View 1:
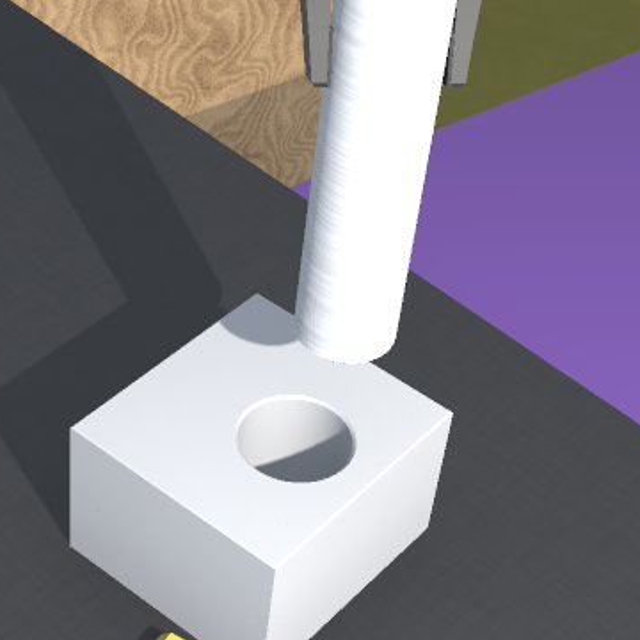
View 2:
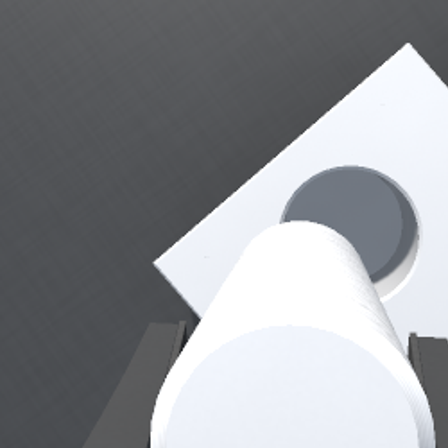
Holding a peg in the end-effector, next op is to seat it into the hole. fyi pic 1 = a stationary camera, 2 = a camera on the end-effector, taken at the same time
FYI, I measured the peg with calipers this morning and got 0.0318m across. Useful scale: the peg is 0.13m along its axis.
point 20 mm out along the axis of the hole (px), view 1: [301, 392]
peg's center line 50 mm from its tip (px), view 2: [297, 324]
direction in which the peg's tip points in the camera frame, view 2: [0.06, -0.03, 1.00]
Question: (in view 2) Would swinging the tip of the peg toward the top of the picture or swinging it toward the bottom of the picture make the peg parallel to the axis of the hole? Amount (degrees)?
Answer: 0.0°
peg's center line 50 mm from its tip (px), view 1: [363, 204]
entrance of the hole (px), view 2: [350, 237]
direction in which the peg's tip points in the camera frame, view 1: [-0.09, 0.72, 0.68]
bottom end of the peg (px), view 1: [344, 332]
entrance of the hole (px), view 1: [295, 437]
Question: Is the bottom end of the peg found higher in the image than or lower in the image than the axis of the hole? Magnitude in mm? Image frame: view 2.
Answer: lower, 8.5 mm
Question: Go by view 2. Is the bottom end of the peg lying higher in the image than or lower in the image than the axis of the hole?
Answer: lower
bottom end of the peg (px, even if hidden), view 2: [299, 287]
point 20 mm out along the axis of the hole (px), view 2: [353, 245]
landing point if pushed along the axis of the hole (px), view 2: [300, 269]
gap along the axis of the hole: 36.6 mm
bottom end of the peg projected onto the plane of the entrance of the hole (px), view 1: [331, 416]
